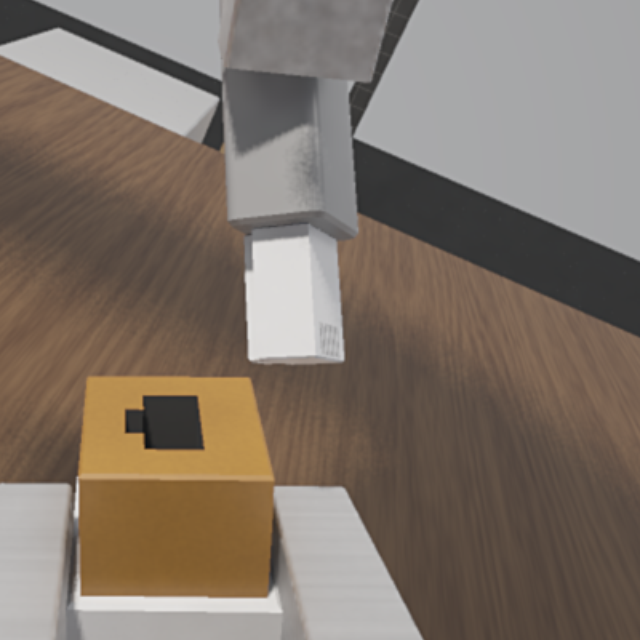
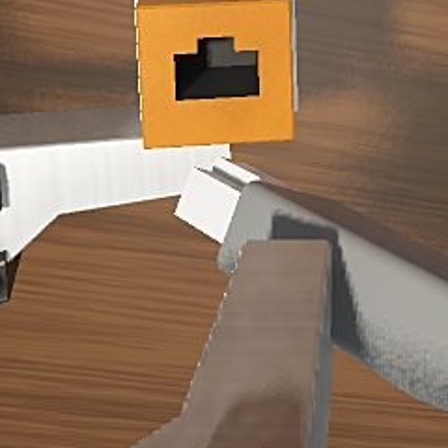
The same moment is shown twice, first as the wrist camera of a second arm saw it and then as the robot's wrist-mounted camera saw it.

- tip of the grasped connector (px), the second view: (216, 197)
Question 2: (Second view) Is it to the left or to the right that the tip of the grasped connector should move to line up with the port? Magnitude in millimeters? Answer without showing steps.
0.0 mm
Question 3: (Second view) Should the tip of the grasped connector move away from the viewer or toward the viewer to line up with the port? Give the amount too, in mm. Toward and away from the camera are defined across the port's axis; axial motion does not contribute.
toward, 14.8 mm
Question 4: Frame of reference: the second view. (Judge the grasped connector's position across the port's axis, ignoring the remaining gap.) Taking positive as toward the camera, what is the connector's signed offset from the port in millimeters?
-14.8 mm
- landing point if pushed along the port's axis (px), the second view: (216, 173)
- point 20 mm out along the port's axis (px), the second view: (216, 125)
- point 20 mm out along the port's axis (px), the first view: (175, 265)
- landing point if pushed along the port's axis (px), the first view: (297, 425)
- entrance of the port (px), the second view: (217, 75)
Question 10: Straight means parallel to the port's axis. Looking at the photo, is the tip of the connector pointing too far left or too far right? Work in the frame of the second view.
It's pointing too far left.
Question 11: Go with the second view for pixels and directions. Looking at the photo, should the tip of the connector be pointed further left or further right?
It should be pointed further right.
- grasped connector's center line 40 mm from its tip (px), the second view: (409, 307)
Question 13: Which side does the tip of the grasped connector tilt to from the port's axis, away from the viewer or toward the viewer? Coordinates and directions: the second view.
away
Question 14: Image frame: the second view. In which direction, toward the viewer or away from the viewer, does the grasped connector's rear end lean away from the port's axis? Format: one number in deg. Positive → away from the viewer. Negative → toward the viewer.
-2.7
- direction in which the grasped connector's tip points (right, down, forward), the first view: [0.01, 0.97, -0.23]
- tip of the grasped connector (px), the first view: (302, 361)
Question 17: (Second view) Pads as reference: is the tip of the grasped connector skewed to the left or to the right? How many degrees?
left, 40.9 degrees
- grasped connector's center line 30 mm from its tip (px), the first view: (288, 112)
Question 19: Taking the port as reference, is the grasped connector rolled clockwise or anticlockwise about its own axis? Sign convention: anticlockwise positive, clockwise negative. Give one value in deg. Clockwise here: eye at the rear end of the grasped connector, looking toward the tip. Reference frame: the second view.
-27.1
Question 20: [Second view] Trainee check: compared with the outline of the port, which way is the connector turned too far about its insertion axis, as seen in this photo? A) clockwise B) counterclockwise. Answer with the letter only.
A
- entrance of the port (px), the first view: (172, 421)
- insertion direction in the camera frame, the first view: [0.00, 0.95, 0.32]
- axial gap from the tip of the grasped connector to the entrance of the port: 8.5 mm
